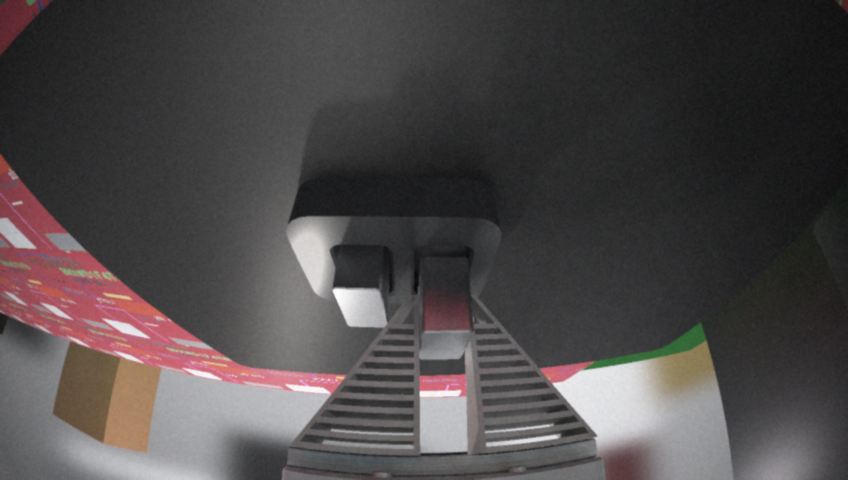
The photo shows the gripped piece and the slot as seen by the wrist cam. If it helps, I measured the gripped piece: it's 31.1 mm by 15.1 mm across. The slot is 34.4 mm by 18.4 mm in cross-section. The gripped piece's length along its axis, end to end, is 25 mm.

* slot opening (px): (439, 275)
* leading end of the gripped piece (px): (440, 279)
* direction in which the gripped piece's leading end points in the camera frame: [-0.01, -0.82, 0.57]
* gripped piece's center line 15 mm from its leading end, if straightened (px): (442, 319)
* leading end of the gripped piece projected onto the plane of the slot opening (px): (440, 273)
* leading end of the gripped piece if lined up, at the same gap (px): (440, 281)
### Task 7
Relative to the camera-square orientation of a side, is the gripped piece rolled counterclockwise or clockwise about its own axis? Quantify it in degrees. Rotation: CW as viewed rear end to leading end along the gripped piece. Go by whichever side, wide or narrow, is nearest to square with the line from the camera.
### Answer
5° clockwise
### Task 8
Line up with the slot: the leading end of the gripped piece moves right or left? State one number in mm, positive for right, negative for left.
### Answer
0
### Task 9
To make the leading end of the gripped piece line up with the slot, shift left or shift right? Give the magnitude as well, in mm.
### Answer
0 mm
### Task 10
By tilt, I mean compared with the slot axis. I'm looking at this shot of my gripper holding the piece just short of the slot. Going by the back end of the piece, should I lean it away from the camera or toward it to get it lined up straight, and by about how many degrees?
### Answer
Toward the camera, 2°
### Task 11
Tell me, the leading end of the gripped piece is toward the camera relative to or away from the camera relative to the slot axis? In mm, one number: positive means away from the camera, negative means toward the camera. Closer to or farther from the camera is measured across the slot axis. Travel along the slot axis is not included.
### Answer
-1
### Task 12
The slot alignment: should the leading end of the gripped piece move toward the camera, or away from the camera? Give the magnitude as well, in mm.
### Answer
1 mm away
